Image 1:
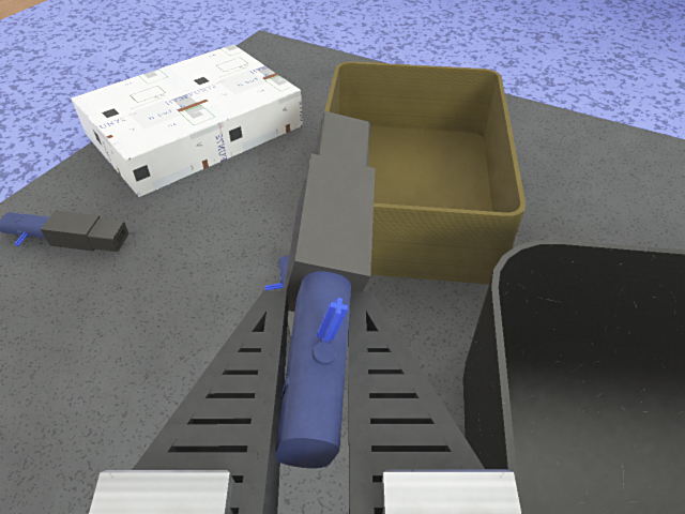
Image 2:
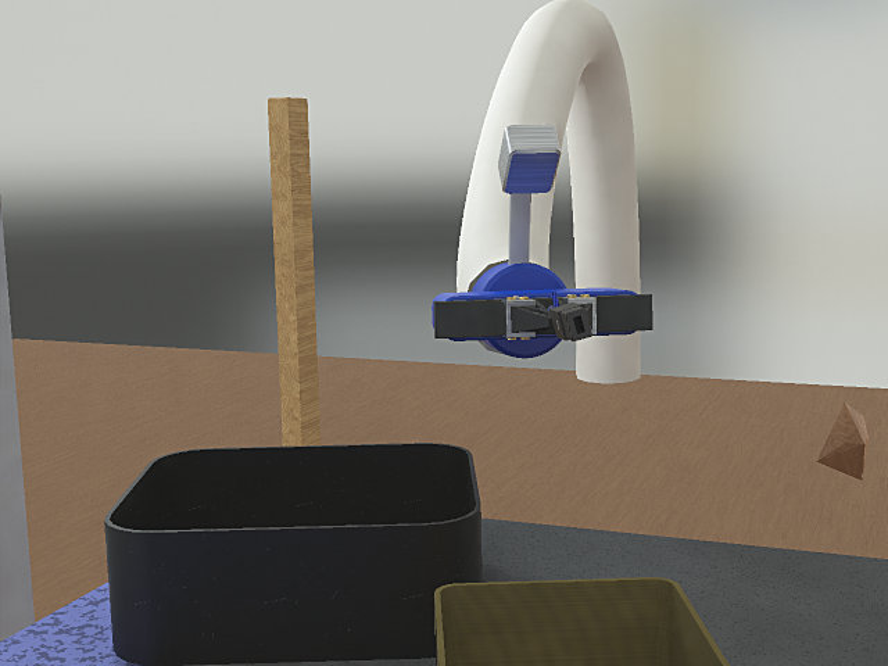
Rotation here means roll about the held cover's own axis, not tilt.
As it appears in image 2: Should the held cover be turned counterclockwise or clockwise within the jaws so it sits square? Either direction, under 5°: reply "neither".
Clockwise
